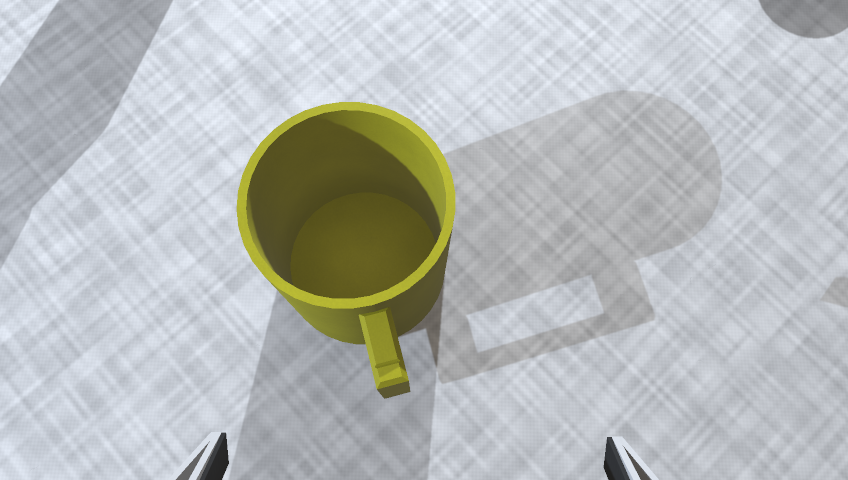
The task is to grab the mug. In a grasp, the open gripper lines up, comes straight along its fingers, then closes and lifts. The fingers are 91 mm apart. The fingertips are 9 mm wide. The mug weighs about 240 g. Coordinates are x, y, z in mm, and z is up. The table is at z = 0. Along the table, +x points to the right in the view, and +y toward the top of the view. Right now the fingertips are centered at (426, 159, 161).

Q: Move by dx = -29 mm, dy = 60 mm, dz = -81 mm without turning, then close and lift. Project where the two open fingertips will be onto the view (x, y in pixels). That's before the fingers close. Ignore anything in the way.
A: (221, 278) and (462, 281)

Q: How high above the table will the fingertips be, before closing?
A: 80 mm

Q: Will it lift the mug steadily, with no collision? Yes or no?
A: Yes
